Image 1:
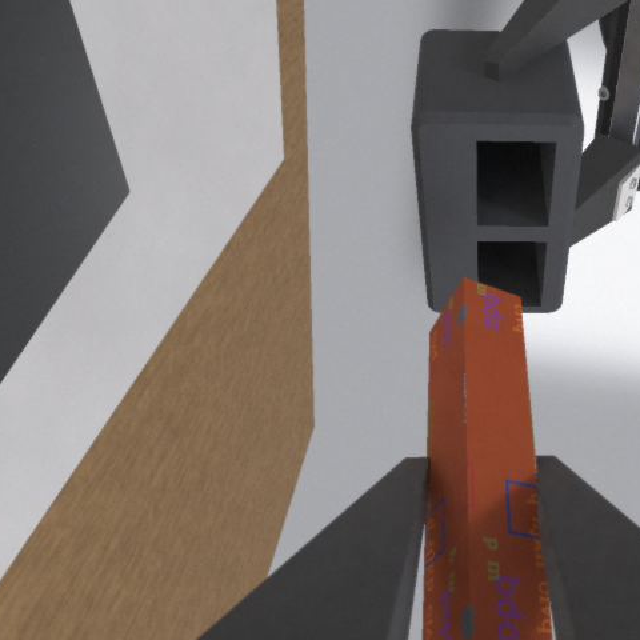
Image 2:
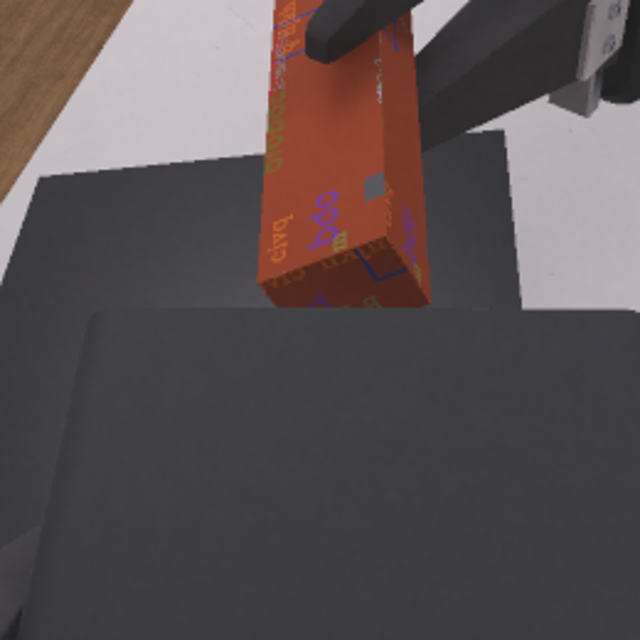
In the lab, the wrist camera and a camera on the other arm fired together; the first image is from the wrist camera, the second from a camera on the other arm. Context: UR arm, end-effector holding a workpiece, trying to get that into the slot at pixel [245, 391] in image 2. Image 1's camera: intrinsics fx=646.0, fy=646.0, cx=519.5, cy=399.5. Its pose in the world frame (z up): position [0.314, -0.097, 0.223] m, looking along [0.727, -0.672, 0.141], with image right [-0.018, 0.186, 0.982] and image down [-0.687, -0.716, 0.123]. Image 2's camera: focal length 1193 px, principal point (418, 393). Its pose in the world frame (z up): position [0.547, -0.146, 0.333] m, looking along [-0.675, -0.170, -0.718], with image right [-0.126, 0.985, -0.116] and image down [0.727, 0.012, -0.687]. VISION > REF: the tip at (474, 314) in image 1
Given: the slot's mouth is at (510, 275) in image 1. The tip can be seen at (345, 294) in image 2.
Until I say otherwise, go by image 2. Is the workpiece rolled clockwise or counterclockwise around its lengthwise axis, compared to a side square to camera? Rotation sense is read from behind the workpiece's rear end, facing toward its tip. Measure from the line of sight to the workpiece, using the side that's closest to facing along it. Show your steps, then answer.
Across its tip, its midline runs from (283, 316) to (409, 271)
Square to the camera, that would run from (274, 294) to (416, 294)
So it's rolled about 27° clockwise
Final answer: clockwise
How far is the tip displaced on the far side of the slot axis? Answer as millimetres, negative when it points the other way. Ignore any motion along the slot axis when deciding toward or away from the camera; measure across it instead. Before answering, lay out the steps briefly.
Image 2: tip at (345, 294), slot at (245, 391)
Image 1: tip at (474, 314), slot at (510, 275)
Let g be the gap along the axis, d the offset away from image 2's camera, and s the offset to the right in image 2
s ≈ 11.3 mm
In image 2 it looks 13.8 mm out along the axis: 0.76 g - 0.65 d + 0.04 s = 13.8
In image 1 it looks -8.7 mm across the axis (right is positive): -1.0 d - 0.01 s = -8.7
Solving: g = 24.9 mm, d = 8.6 mm
Final answer: 8.6
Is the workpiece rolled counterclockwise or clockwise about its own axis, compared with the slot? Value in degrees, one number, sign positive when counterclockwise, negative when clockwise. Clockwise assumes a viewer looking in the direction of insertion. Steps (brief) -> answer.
Across its tip, its midline runs from (283, 316) to (409, 271)
Matched to the slot, that would run from (274, 295) to (416, 293)
So it's rolled about 26° clockwise
Final answer: -26
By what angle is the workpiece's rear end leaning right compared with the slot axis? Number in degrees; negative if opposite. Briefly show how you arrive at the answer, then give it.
Tip at (345, 294)
50 mm back along its center line: (344, 66)
If it were straight, that would be at (350, 72)
The difference has a component of 6.4 px left
At about 6.36 px/mm, that's 6.4 / 6.36 = 1.0 mm
Its rear end leans asin(1.0 / 50) = 1° that way, so its tip points right
Final answer: -1
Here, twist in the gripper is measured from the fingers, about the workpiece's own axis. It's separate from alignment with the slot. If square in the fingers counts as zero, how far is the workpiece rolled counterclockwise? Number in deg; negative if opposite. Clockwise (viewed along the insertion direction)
-26
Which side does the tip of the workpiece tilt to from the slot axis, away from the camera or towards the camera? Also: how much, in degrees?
away, 1°
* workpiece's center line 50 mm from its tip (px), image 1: (480, 516)
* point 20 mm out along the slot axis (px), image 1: (513, 331)
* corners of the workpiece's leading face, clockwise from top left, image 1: (463, 276), (520, 296), (483, 347), (429, 331)
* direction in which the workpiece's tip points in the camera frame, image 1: [-0.07, -0.80, 0.60]
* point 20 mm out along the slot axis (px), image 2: (256, 266)
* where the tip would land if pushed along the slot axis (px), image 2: (342, 444)
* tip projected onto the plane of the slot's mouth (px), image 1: (473, 243)
